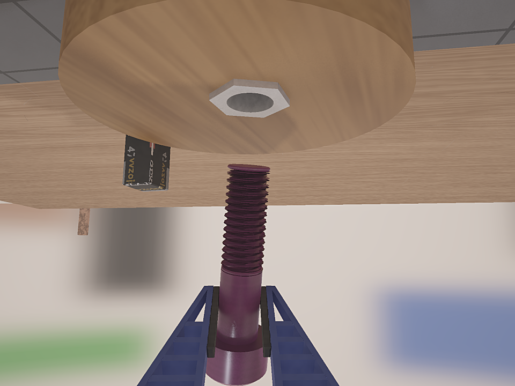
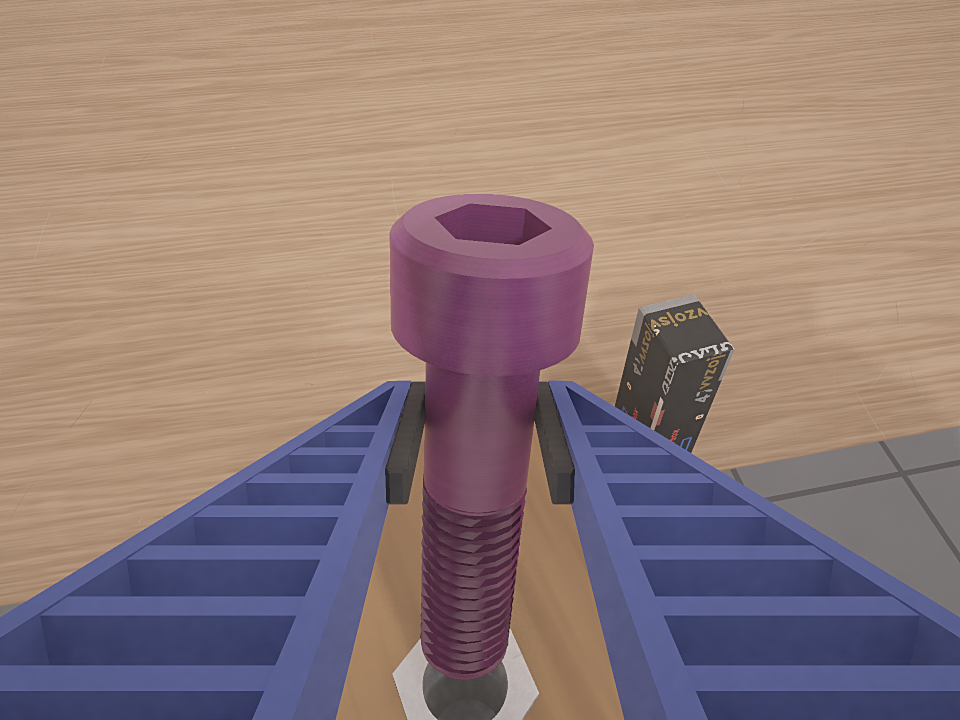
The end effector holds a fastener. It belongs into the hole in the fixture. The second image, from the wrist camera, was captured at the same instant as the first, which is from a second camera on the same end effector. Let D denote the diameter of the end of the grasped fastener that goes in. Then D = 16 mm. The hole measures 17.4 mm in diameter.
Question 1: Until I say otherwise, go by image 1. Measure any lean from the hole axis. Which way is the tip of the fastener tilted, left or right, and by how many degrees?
Right, 4 degrees
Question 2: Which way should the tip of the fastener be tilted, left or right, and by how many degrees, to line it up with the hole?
Left, 4 degrees
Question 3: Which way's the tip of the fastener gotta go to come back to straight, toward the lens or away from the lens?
Away
